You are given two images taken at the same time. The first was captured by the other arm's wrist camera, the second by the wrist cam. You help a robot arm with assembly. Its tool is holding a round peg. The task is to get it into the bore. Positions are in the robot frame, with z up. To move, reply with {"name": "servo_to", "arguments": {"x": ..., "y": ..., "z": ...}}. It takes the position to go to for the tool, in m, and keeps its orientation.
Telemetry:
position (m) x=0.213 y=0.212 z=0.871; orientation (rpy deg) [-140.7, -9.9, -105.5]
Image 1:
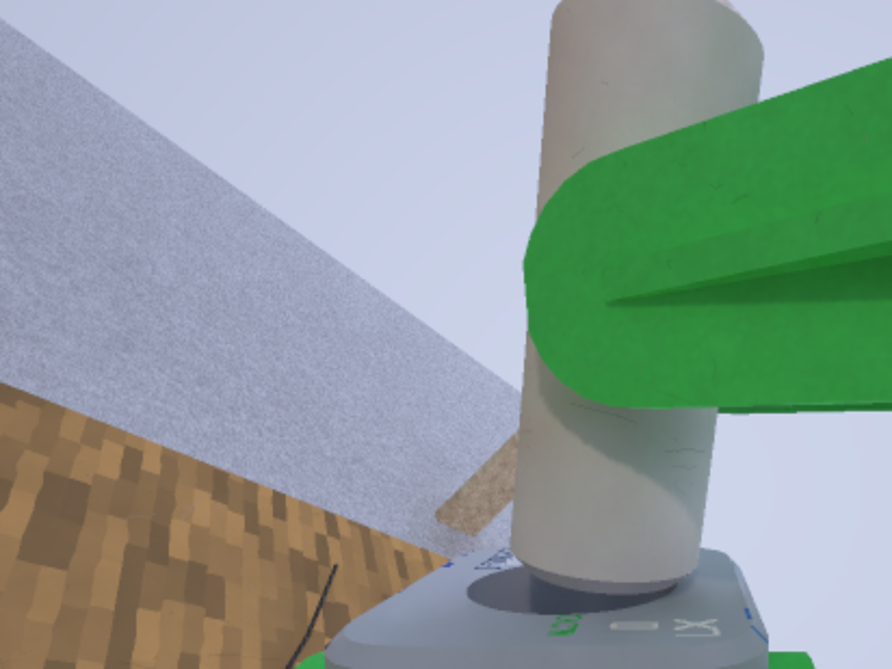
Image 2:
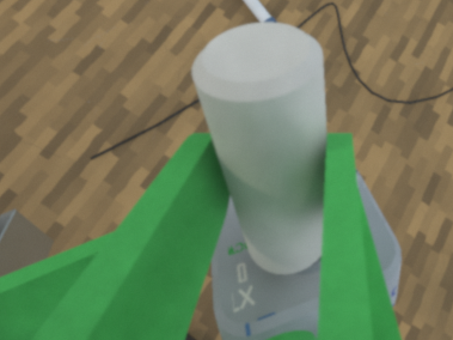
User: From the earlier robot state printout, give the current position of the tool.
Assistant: x=0.213 y=0.212 z=0.871
